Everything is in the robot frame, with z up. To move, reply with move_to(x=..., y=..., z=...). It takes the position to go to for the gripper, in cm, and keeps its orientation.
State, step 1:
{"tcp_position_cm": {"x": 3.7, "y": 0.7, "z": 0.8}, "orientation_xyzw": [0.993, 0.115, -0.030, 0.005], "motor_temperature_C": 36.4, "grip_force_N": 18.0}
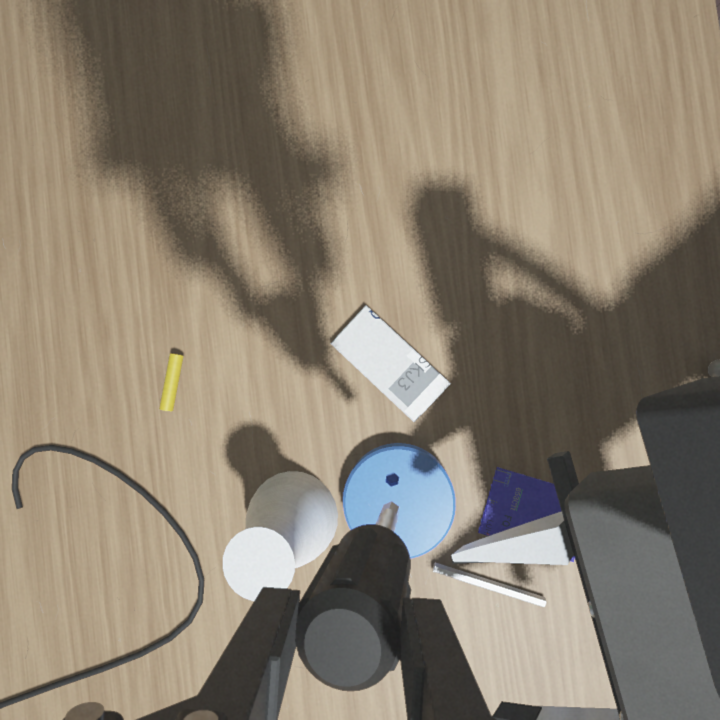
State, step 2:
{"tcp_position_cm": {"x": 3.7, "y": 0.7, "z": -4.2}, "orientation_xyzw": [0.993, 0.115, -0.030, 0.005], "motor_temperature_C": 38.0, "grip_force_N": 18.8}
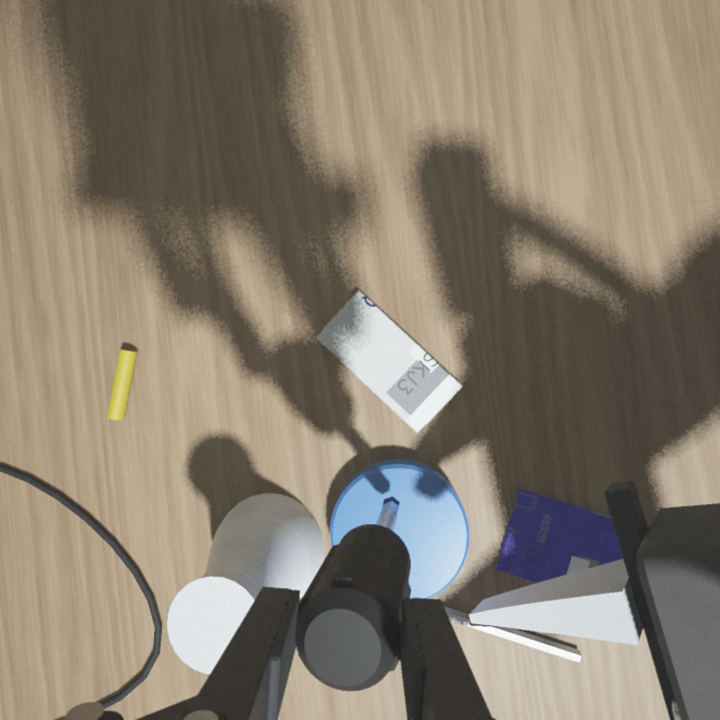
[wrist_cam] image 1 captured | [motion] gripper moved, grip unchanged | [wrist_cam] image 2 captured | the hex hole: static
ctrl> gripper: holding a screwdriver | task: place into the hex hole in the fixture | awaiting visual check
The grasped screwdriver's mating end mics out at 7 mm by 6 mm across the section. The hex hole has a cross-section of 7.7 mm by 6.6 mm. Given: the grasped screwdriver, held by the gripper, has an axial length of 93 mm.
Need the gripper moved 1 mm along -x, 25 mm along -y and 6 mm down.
move_to(x=3.6, y=-1.8, z=-4.8)
